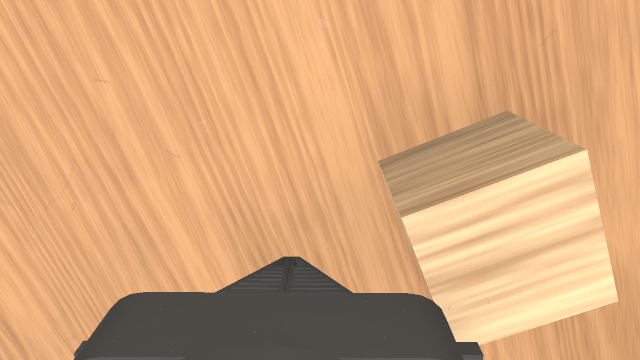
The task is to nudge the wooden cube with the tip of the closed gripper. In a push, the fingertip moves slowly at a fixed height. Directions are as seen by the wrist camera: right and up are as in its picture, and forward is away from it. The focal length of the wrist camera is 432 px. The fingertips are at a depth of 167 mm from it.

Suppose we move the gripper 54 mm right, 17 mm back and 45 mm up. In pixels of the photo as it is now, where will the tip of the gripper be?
(445, 148)

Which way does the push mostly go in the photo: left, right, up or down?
right

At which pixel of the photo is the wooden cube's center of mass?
(482, 222)

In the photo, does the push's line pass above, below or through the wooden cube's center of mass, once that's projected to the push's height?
Above it

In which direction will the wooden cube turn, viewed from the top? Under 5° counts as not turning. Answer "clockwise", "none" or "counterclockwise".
clockwise
